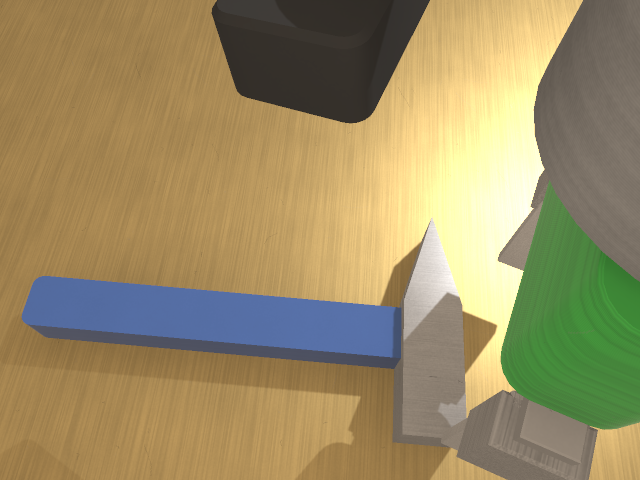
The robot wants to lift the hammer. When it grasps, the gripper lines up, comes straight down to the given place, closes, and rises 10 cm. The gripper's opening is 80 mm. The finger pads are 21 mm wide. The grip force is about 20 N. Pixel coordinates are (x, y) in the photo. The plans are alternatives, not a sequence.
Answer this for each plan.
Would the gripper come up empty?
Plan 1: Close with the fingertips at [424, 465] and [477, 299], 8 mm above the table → Yes
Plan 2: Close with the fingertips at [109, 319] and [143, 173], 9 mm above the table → Yes
